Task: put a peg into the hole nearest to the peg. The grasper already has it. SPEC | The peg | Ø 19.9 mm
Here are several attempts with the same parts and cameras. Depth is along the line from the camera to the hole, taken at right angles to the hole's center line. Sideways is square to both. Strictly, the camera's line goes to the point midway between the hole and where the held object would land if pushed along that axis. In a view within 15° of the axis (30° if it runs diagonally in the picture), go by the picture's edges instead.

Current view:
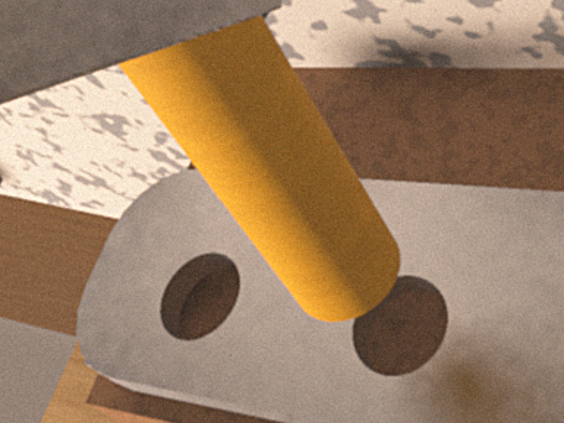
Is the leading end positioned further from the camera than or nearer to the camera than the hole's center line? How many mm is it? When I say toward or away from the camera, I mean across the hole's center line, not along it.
nearer, 2.5 mm
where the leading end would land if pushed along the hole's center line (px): [408, 331]

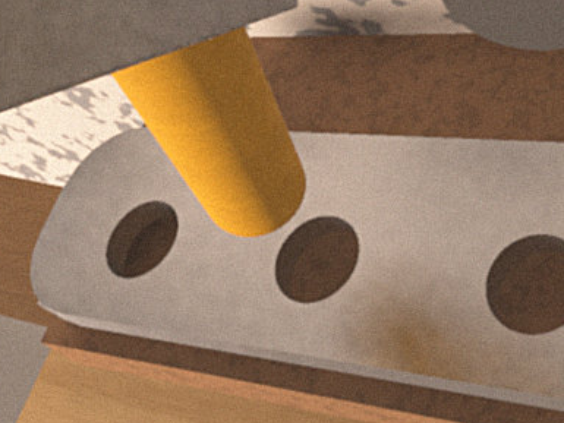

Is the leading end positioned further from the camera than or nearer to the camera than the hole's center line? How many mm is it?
nearer, 2.4 mm
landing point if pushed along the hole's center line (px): [328, 258]

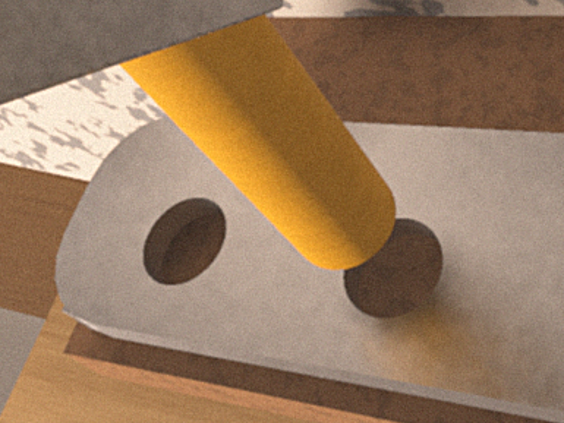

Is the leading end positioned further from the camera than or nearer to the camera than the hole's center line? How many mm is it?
further, 4.8 mm
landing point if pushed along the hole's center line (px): [375, 253]

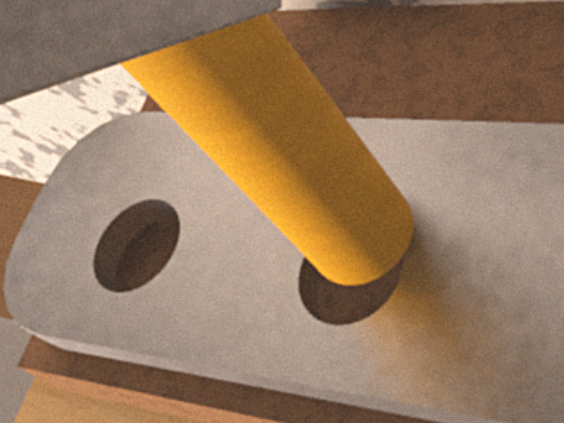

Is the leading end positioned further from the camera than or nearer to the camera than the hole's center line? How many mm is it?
further, 3.4 mm
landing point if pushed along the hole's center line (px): [363, 234]

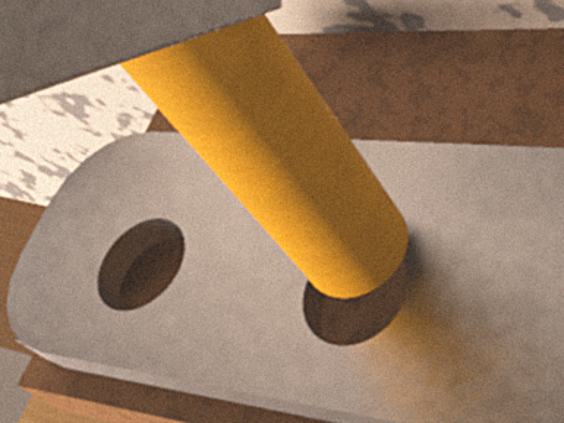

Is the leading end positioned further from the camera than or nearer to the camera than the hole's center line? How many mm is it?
further, 3.8 mm
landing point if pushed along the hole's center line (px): [364, 256]
